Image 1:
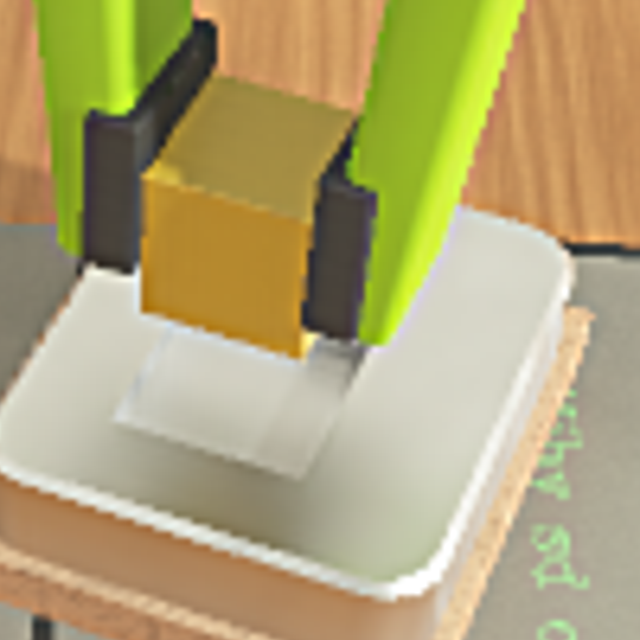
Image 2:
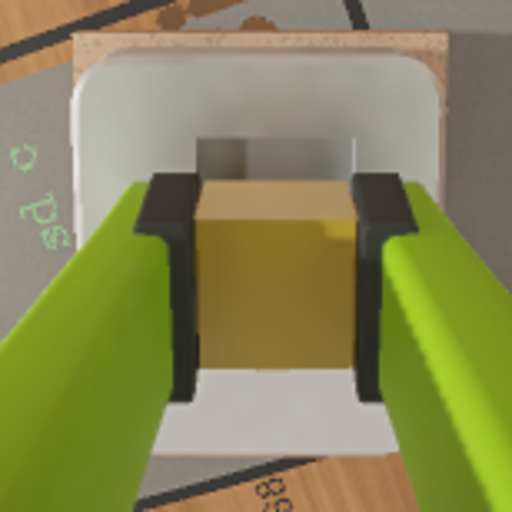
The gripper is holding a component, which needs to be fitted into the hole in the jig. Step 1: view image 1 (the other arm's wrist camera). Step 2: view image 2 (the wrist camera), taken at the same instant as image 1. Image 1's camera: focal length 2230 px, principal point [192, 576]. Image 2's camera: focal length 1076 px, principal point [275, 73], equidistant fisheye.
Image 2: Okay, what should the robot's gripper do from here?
It's lined up and straight, so push it straight in.
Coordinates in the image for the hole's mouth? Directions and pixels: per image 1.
[243, 381]
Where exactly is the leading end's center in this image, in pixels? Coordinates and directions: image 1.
[252, 283]
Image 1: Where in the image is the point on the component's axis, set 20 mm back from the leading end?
[260, 154]
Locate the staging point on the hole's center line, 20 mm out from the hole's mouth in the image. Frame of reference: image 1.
[251, 264]
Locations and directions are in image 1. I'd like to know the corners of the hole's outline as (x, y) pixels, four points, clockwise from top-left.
[188, 290], [371, 345], [302, 480], [110, 419]
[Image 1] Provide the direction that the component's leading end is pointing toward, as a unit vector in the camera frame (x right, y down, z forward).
[-0.03, 0.64, 0.77]
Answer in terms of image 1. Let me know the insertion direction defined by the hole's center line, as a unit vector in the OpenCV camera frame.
[-0.03, 0.63, 0.77]
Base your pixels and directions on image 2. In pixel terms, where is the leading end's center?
[275, 249]
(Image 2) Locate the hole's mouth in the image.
[275, 215]
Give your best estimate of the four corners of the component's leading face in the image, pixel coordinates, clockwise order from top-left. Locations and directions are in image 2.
[204, 181], [346, 181], [344, 314], [207, 314]
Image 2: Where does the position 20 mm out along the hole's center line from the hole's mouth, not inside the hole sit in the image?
[275, 250]
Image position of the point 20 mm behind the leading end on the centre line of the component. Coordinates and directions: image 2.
[276, 293]
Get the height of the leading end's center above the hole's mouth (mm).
16.0 mm
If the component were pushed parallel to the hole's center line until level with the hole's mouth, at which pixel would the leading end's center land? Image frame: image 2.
[275, 220]
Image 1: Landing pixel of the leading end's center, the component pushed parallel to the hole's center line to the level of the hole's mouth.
[246, 377]
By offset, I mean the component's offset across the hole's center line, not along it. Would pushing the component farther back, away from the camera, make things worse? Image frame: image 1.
Yes
